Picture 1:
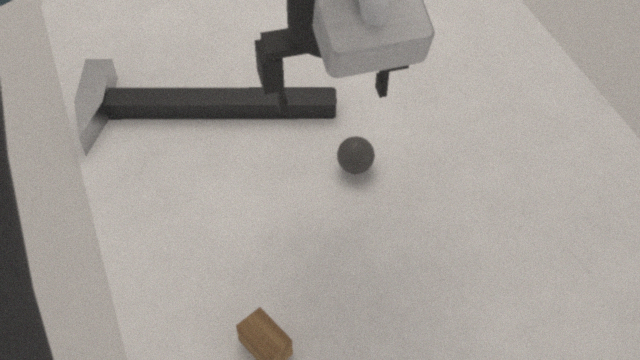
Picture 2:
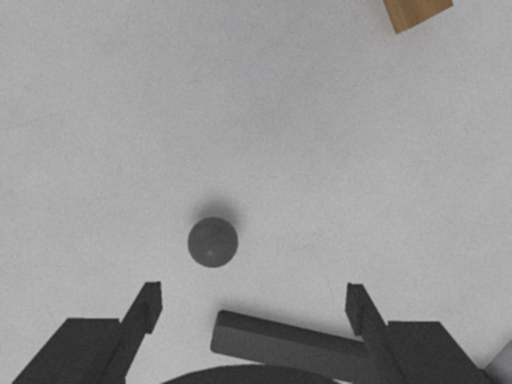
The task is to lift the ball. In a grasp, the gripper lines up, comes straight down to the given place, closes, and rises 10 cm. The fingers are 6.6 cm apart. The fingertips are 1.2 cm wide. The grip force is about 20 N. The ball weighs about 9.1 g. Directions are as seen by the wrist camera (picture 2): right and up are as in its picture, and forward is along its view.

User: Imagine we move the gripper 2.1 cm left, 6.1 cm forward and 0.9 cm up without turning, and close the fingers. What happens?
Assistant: The fingers miss it, and close on air.

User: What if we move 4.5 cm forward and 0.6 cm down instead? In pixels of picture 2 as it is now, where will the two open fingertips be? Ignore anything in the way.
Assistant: (187, 279) and (321, 280)

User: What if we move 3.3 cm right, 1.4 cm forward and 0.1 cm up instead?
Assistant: (253, 281) and (418, 282)
